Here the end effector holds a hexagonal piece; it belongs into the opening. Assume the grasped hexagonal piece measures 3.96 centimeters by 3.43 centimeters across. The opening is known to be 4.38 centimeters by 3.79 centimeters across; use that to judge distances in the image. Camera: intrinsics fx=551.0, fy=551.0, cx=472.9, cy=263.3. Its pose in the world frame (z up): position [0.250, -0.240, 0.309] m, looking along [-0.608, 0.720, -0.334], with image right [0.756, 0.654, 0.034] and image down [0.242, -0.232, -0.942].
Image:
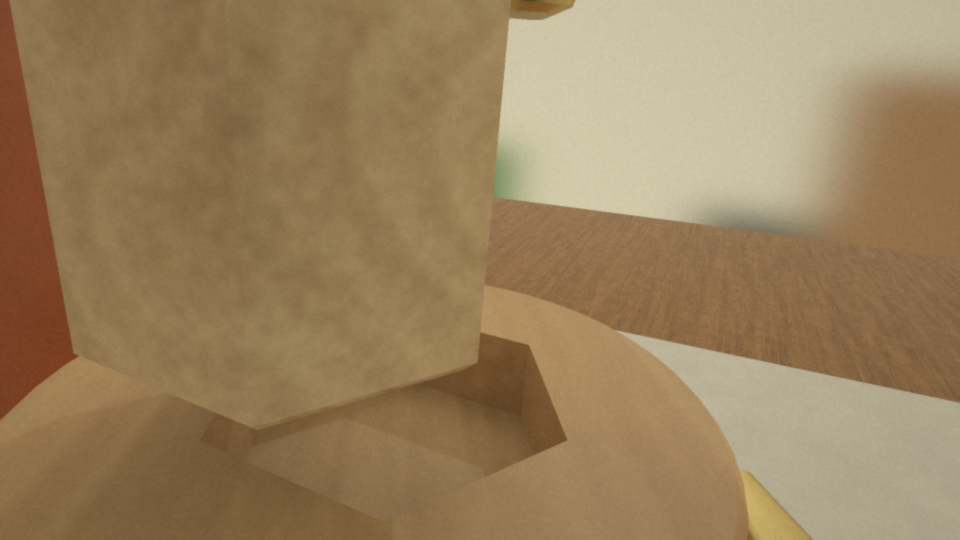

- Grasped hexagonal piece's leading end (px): (305, 321)
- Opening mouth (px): (394, 384)
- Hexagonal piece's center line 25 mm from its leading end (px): (299, 70)
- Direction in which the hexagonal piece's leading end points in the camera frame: [-0.08, 0.94, 0.33]
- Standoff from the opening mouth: 10.8 mm
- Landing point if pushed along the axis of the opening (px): (308, 409)
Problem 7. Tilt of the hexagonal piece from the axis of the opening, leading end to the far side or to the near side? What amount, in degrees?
0°
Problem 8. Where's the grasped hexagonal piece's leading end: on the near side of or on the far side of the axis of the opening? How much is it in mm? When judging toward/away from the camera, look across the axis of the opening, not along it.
Near side, 4.3 mm
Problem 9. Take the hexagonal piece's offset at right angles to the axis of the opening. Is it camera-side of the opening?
Yes.
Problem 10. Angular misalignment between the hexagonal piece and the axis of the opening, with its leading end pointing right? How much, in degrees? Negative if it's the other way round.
-1
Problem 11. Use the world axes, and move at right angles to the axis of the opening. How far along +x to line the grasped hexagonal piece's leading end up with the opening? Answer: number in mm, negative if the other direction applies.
2.6
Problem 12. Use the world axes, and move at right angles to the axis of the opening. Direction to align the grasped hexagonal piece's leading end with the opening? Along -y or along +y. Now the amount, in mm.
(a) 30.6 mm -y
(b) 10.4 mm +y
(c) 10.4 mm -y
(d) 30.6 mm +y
b
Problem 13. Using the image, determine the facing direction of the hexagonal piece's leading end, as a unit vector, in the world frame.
[-0.03, -0.03, -1.00]
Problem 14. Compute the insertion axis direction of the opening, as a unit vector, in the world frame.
[-0.02, -0.03, -1.00]
